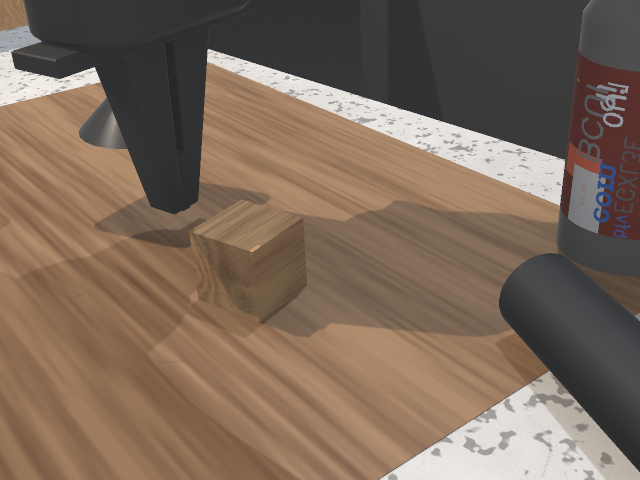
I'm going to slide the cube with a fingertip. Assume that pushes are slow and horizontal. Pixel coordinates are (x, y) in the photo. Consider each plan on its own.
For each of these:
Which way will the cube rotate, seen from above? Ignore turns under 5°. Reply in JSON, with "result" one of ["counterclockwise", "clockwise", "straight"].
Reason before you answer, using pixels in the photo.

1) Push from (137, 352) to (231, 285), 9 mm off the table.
Center of mass: (250, 259)
The line of the push goes through the center of mass.
That leaves almost no lever to turn it.
Answer: {"result": "straight"}

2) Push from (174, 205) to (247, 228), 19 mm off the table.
Center of mass: (250, 259)
Looking along the push, its line passes 10 mm left of the center of mass.
Pushing on the left turns it clockwise.
Answer: {"result": "clockwise"}

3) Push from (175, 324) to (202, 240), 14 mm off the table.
Center of mass: (250, 259)
Looking along the push, its line passes 19 mm left of the center of mass.
Pushing on the left turns it clockwise.
Answer: {"result": "clockwise"}

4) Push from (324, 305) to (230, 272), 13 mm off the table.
Center of mass: (250, 259)
Looking along the push, its line passes 10 mm left of the center of mass.
Pushing on the left turns it clockwise.
Answer: {"result": "clockwise"}

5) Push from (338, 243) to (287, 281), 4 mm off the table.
Center of mass: (250, 259)
Looking along the push, its line passes 11 mm left of the center of mass.
Pushing on the left turns it clockwise.
Answer: {"result": "clockwise"}
